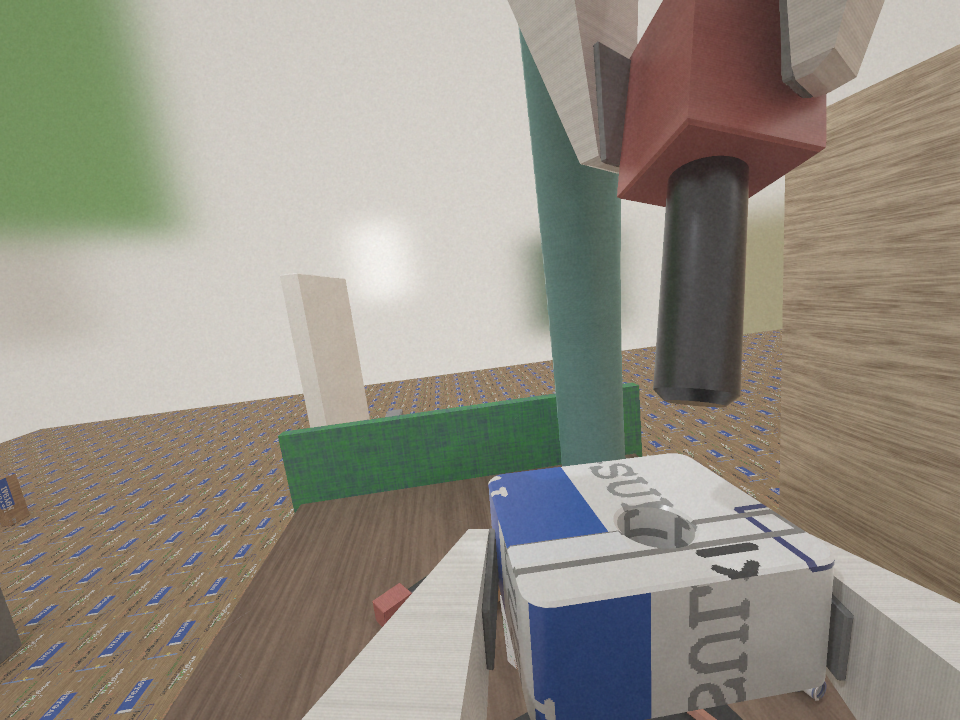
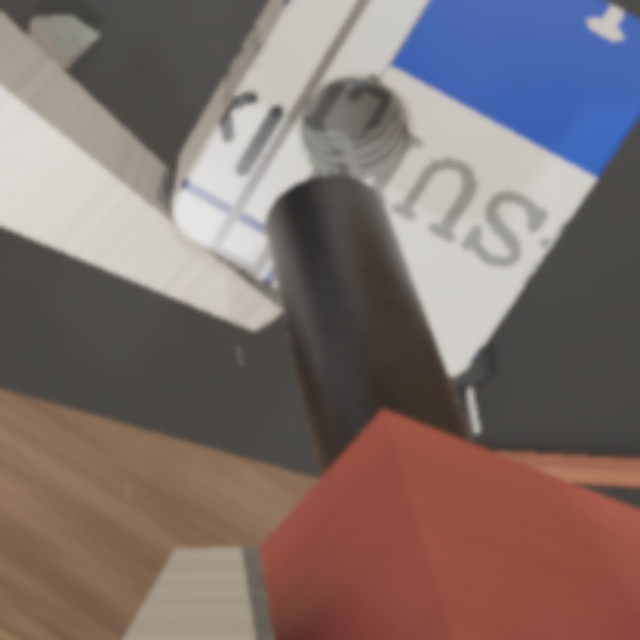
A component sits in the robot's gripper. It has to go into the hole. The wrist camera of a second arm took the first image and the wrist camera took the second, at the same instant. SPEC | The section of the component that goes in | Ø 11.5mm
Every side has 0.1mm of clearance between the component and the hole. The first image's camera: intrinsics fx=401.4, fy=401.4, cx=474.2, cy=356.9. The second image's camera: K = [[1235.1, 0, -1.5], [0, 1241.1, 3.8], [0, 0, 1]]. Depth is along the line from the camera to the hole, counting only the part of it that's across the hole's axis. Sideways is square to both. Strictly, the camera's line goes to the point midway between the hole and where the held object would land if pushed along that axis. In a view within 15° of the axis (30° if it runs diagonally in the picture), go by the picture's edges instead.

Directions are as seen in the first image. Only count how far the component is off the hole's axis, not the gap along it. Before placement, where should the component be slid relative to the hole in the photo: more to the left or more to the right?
It should be slid more to the left.
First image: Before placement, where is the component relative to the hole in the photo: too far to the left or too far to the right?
It's too far to the right.
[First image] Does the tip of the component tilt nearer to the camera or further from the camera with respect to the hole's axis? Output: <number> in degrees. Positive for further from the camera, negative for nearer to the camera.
-21
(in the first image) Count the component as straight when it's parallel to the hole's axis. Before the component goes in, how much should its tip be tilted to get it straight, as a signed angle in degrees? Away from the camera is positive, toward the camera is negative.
+21°
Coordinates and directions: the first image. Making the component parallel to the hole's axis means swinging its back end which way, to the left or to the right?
left
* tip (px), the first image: (694,403)
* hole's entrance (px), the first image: (654,523)
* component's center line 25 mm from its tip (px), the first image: (702,245)
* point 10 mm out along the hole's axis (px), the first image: (654,466)
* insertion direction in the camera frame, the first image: [0.08, 0.98, 0.17]
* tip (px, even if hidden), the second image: (322,212)
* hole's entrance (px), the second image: (355,130)
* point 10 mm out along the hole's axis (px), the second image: (363,155)
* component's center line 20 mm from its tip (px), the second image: (369,370)
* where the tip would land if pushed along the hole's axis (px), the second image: (310,153)
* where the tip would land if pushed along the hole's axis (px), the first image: (692,529)
